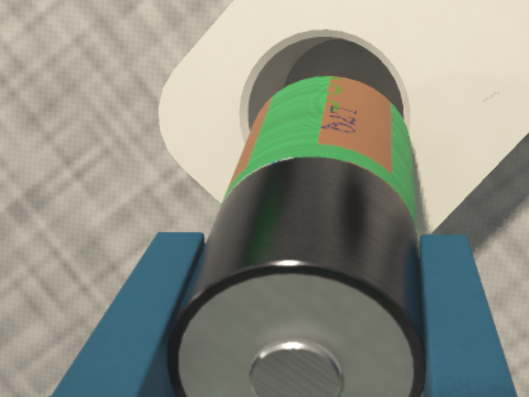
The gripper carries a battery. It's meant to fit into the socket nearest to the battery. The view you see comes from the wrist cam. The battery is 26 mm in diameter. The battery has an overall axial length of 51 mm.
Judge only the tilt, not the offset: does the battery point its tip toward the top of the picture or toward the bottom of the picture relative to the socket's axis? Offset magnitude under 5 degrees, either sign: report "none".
Up

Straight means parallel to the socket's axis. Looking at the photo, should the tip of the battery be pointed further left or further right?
It should be pointed further right.

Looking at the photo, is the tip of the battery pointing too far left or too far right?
It's pointing too far left.

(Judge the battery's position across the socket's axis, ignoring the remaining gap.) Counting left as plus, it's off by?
-2.0 mm

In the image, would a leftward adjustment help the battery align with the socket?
Yes

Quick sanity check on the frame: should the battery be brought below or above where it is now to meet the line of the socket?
Above

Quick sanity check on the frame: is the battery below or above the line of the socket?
Below
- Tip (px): (330,151)
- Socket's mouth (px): (324,116)
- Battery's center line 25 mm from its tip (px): (317,235)
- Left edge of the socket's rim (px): (246,116)
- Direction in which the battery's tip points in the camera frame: [0.00, -0.42, 0.91]

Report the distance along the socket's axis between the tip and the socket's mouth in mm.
Unclear from nearly end-on: roughly 0 to 12 mm. A side view would help.
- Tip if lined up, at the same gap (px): (318,120)
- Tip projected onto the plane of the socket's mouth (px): (335,146)
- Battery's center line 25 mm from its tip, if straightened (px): (301,178)
